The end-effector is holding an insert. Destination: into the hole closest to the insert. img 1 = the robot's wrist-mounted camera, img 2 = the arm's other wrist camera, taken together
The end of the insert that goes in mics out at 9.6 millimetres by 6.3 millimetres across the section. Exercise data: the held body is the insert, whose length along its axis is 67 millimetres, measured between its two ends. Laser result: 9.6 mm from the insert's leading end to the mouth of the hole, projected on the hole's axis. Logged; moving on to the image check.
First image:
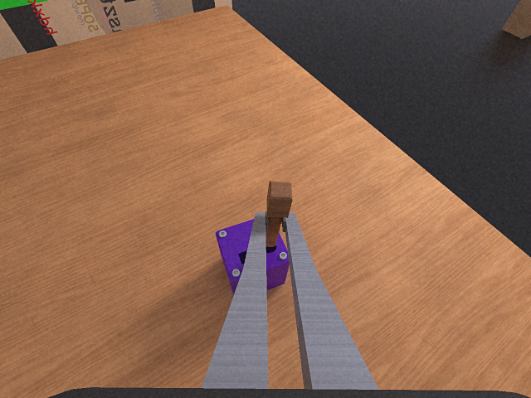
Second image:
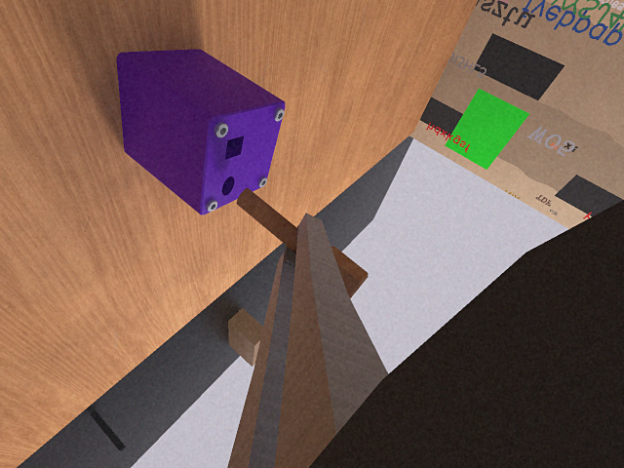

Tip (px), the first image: [270, 243]
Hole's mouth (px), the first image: [270, 248]
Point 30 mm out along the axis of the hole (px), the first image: [271, 230]
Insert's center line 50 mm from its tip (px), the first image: [277, 206]
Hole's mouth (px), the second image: [228, 186]
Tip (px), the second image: [242, 196]
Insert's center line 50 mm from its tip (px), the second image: [326, 264]
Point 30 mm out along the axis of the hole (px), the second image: [275, 222]
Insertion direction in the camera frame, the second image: [-0.77, -0.58, 0.28]
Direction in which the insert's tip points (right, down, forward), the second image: [-0.76, -0.61, 0.21]
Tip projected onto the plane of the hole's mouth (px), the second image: [228, 185]
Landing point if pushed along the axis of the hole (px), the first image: [269, 248]

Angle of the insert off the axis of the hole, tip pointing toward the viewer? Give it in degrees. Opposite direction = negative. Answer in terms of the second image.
4

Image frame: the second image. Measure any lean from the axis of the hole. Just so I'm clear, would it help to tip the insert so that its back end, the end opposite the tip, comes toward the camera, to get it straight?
Yes

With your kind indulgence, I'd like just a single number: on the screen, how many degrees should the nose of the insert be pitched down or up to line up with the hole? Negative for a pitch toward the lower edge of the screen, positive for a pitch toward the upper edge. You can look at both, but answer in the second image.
-2°

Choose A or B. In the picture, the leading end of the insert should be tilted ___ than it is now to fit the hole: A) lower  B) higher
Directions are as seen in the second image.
A

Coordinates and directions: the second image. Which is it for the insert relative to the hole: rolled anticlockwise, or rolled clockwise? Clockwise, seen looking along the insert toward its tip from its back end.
Clockwise

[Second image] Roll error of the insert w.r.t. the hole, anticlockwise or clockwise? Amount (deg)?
Clockwise, 22°
